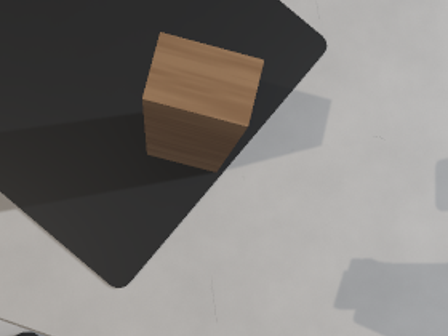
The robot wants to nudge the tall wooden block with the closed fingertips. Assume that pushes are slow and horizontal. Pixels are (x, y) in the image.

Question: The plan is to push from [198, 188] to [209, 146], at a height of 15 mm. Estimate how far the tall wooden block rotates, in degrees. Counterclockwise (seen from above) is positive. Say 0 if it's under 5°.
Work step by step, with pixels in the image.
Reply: In the image, it goes mostly up.
The center of mass is at [194, 116]. Projected to the push's height, it's at [189, 134].
The push's line passes right of the center of mass.
Pushing up, right of the center of mass, turns it counterclockwise.
Answer: 24
